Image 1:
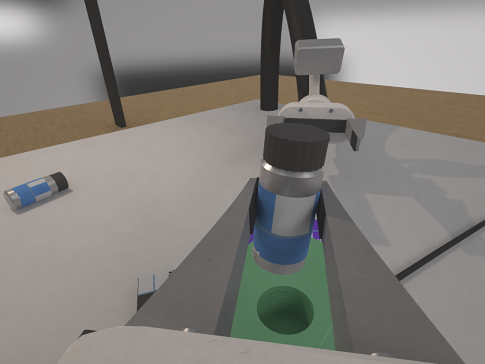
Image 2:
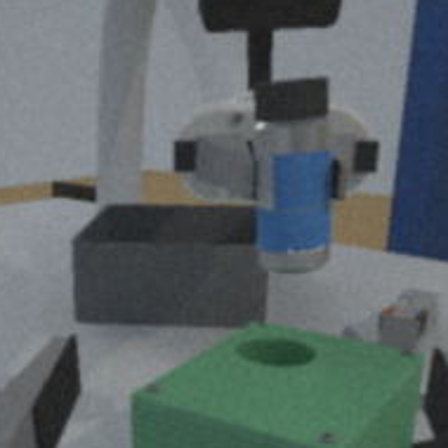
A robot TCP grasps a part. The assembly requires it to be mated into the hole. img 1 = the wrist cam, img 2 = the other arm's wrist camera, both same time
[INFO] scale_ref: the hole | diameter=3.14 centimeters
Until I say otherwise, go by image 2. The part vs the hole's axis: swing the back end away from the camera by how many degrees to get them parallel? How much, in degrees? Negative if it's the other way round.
2.4

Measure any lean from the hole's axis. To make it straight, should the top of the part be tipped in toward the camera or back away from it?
It should be tipped 2.4 degrees back away from the camera.

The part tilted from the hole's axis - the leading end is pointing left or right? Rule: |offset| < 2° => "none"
right

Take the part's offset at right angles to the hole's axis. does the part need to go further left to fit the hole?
yes

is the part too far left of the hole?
no
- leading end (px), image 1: (278, 258)
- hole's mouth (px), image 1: (285, 308)
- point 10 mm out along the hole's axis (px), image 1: (285, 295)
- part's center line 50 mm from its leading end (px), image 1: (292, 166)
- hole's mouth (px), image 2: (276, 351)
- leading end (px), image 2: (294, 265)
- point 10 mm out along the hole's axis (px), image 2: (277, 327)
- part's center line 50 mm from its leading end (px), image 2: (291, 126)
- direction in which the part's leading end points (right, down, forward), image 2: [0.10, 0.92, 0.38]
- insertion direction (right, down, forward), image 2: [0.01, 0.93, 0.36]
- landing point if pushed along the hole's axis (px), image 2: (287, 352)
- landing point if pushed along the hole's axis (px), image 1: (277, 306)
